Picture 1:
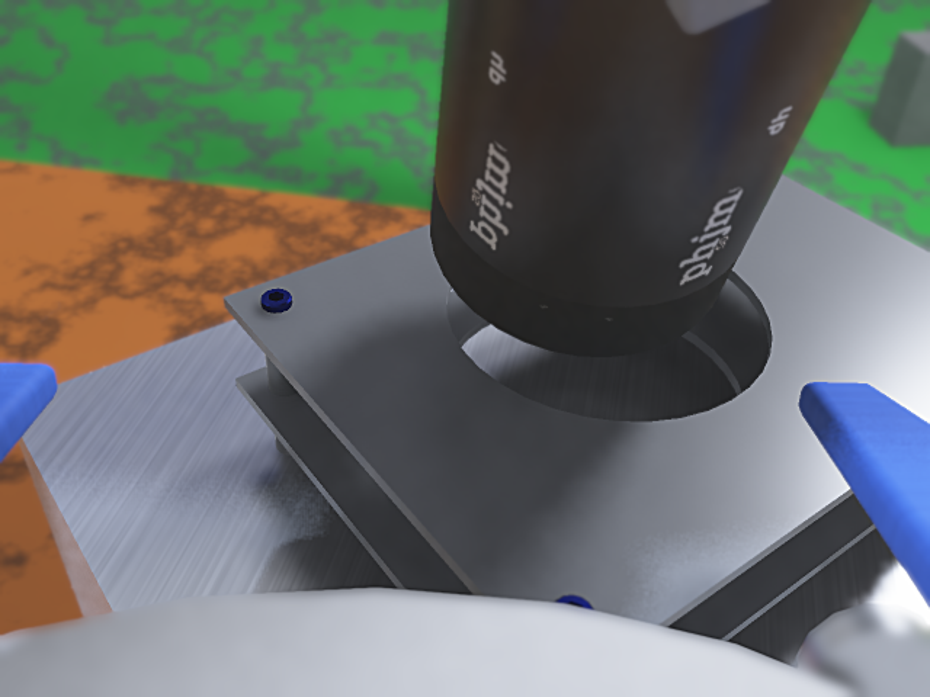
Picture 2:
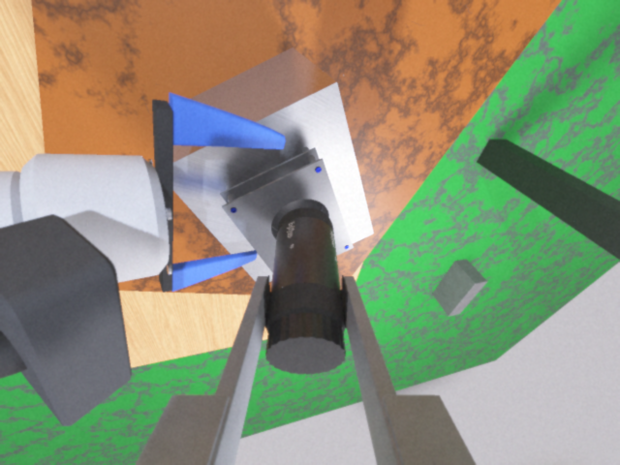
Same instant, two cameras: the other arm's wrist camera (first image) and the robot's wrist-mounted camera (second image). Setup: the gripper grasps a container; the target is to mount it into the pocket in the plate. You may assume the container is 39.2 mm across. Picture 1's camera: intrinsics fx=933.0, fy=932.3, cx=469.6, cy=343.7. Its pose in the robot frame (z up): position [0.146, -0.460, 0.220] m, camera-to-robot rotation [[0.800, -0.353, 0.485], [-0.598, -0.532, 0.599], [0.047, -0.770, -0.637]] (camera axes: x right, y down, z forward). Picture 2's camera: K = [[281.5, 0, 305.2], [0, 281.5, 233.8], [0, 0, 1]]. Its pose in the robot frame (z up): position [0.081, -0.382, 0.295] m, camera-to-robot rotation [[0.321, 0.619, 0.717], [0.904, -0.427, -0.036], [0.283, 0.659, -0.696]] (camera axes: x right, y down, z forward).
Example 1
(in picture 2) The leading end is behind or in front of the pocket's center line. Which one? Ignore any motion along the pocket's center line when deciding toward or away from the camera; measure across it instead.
In front
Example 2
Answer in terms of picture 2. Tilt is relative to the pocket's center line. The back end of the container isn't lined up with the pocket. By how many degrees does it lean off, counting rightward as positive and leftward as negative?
-15°
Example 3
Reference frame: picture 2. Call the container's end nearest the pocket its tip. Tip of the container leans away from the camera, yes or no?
Yes
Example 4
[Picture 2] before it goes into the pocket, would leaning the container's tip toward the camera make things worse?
no
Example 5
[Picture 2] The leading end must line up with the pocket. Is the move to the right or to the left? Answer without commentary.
Left
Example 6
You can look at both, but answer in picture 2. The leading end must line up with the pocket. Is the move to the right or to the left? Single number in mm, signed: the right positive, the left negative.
-1.9
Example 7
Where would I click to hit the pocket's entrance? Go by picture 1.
(607, 308)
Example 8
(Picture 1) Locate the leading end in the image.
(576, 241)
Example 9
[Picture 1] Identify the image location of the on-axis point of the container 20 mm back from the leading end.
(609, 128)
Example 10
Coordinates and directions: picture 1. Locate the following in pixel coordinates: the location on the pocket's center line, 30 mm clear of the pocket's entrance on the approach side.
(642, 113)
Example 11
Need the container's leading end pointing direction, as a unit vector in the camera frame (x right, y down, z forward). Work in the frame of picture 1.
[-0.09, 0.56, 0.83]
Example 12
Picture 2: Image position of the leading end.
(305, 228)
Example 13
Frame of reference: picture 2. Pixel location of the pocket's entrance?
(301, 224)
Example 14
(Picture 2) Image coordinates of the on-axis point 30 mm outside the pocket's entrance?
(312, 251)
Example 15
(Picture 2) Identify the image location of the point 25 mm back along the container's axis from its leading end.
(305, 253)
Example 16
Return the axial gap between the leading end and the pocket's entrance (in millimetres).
12.3 mm
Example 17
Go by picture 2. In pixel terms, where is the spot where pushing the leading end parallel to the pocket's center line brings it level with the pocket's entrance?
(301, 217)
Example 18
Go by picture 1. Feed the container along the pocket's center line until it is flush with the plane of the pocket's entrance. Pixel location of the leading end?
(566, 314)
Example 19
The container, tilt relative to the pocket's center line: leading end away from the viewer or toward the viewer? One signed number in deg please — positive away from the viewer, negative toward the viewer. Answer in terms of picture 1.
16
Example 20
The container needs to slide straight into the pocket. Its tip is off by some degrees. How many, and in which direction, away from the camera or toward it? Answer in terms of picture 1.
16 degrees, away from the camera.
